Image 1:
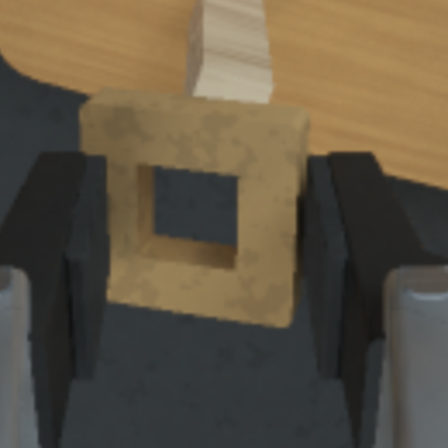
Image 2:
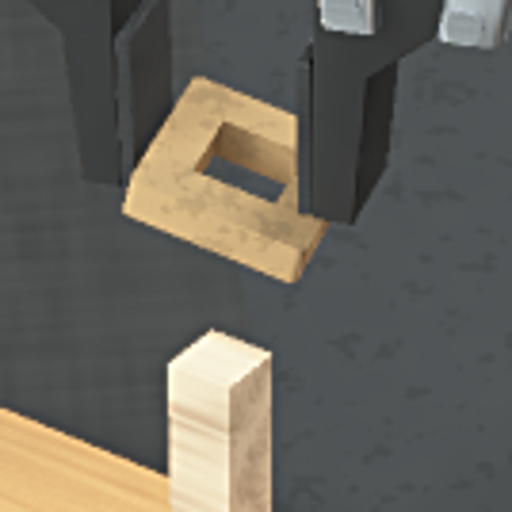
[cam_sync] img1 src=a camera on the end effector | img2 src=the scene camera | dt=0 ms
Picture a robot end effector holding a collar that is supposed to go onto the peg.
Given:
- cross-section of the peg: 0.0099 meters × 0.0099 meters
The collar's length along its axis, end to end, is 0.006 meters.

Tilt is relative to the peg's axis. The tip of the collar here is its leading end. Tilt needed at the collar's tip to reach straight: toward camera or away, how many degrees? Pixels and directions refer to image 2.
Toward, 9°
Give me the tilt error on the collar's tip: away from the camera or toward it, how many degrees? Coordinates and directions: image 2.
Away from the camera, 9°
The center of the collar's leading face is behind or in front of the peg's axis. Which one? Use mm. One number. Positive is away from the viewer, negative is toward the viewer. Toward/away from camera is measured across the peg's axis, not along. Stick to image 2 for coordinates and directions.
-2.1
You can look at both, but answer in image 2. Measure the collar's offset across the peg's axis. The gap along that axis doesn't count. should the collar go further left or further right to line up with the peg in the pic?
further left
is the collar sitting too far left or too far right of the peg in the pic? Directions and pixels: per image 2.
too far right
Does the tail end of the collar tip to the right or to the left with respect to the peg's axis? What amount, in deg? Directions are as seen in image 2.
13° right
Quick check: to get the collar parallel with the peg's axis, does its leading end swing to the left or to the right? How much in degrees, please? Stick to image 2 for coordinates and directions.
13° right
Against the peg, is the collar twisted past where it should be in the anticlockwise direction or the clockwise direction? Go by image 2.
anticlockwise
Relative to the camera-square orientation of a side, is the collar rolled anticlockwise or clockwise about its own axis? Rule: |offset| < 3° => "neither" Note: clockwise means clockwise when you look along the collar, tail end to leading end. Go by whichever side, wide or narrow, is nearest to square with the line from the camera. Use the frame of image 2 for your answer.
clockwise
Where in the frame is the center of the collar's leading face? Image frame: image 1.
(201, 196)
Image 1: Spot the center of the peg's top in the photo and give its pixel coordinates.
(227, 109)
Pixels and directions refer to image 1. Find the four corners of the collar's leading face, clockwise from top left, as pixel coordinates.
(99, 84), (310, 106), (301, 303), (103, 274)
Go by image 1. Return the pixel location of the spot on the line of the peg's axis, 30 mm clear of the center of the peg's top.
(230, 220)
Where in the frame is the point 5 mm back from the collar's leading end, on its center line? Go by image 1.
(188, 214)
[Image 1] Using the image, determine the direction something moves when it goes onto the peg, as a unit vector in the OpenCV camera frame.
[0.01, -0.32, 0.95]
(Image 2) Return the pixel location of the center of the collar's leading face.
(239, 196)
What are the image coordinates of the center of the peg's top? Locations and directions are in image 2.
(220, 359)
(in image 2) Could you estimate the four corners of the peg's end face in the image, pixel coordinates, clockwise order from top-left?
(168, 364), (211, 330), (272, 353), (228, 388)
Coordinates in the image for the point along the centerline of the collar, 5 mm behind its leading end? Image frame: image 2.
(248, 167)
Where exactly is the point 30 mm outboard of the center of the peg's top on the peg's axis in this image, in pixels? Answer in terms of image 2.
(218, 163)
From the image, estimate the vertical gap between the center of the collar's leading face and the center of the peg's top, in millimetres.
26.3
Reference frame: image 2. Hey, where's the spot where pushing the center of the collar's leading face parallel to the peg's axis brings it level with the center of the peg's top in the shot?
(240, 367)
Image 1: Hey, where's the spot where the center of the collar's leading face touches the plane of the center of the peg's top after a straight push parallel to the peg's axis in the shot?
(203, 102)
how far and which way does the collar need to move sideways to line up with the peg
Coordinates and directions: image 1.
3.2 mm right
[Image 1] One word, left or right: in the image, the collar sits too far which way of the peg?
left
